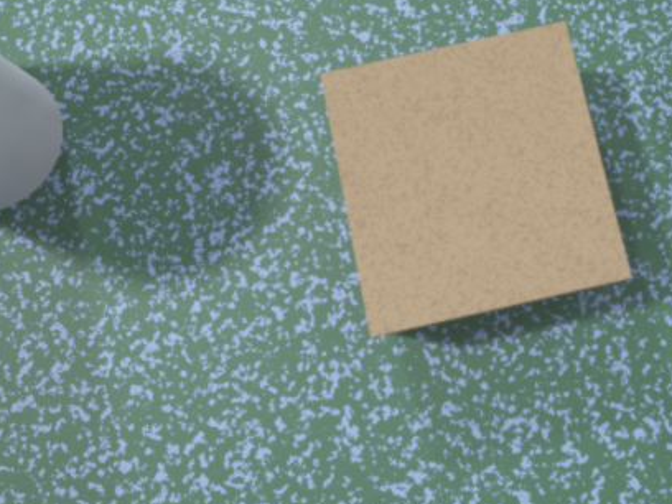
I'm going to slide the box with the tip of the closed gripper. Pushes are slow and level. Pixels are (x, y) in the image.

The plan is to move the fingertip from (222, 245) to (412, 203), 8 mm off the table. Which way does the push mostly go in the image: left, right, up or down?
right

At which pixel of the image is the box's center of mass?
(474, 185)

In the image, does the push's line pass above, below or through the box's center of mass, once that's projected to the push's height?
Through it

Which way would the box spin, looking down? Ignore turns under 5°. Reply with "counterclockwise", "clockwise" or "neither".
neither
